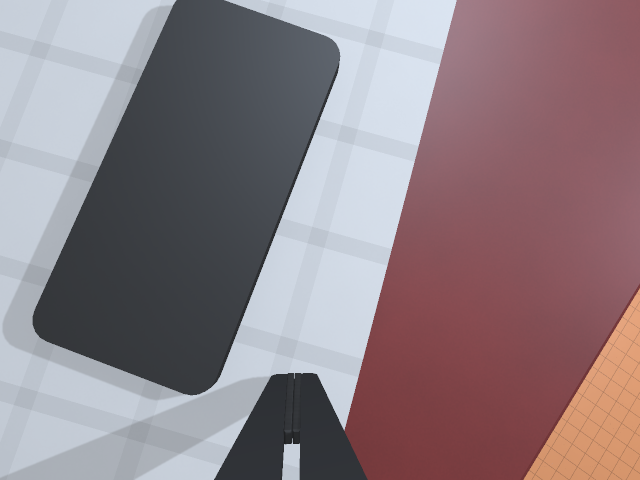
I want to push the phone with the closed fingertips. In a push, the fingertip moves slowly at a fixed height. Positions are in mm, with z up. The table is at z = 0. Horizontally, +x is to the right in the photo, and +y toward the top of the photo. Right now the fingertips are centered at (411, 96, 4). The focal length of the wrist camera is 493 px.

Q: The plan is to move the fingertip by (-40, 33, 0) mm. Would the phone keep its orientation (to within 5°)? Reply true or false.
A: false

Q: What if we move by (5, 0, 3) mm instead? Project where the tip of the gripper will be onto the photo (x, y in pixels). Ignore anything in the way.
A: (308, 379)

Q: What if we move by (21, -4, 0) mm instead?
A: (354, 390)
